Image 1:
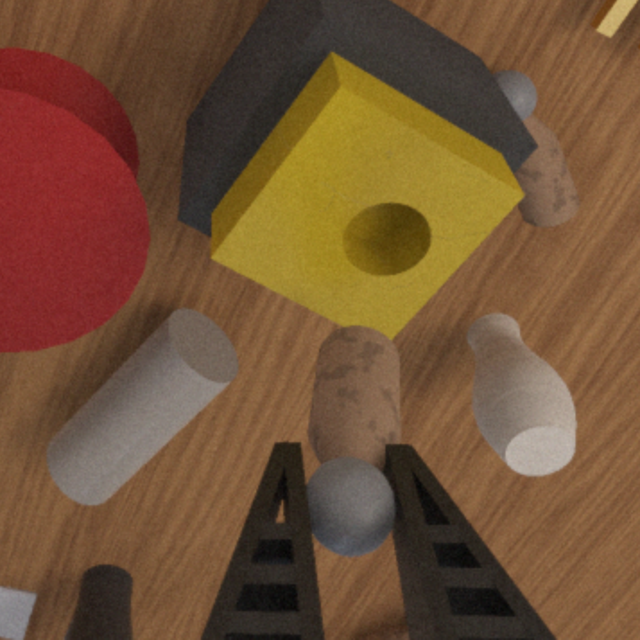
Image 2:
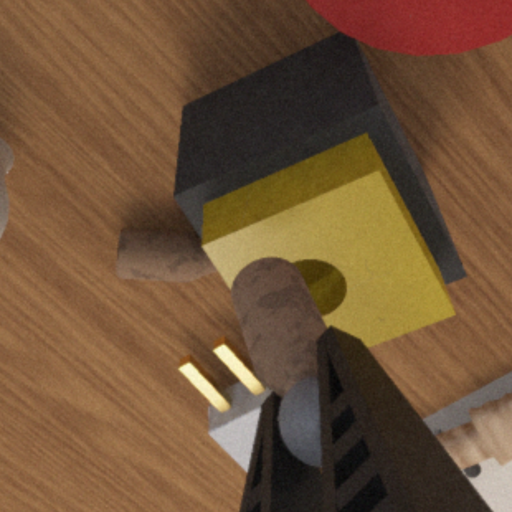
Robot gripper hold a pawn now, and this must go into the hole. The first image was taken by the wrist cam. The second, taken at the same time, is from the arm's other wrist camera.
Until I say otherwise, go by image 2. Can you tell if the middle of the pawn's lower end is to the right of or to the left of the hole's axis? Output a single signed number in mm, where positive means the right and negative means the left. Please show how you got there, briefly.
Leading end at (266, 287), hole at (309, 289)
Gap along the axis ≈ 13.1 mm
Pushed straight in, it lands at (263, 240)
Its miss has a component of 40.4 px to the left
Scale that way ≈ 5.2 px/mm
Offset = 40.4 / 5.2 = 7.8 mm
Final answer: -7.8
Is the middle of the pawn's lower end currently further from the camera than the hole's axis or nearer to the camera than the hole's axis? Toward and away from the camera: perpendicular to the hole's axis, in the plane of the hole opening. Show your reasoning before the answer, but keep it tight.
Image 2: leading end at (266, 287), hole at (309, 289)
Image 1: leading end at (358, 358), hole at (387, 240)
Let g be the gap along the axis, d the offset away from image 2's camera, and s the offset to the right in image 2
s ≈ -7.8 mm
In image 2 it looks -1.1 mm out along the axis: 0.66 g + 0.75 d + 0.03 s = -1.1
In image 1 it looks 17.0 mm out along the axis: 0.59 g - 0.26 d - 0.76 s = 17.0
Solving: g = 13.2 mm, d = -12.7 mm
Final answer: Nearer
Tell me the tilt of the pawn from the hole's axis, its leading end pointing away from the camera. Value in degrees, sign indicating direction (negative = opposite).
4
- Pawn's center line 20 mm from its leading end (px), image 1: (353, 444)
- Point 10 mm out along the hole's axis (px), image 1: (397, 277)
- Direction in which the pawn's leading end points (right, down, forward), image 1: [0.18, -0.34, 0.92]
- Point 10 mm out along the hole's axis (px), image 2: (314, 326)
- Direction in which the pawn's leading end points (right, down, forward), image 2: [-0.16, -0.32, 0.93]
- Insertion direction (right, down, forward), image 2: [0.03, -0.41, 0.91]
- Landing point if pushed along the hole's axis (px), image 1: (348, 305)
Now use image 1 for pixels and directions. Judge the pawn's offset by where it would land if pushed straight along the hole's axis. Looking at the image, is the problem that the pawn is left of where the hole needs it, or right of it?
It's left of it.
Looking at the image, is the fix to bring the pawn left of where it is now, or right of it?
The fix is to bring it right.
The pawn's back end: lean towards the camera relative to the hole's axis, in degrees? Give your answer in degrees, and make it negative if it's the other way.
9
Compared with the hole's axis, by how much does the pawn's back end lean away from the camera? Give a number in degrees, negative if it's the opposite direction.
-9
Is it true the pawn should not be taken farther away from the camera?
Yes
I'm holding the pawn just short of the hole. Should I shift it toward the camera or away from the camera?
I should shift it toward the camera.
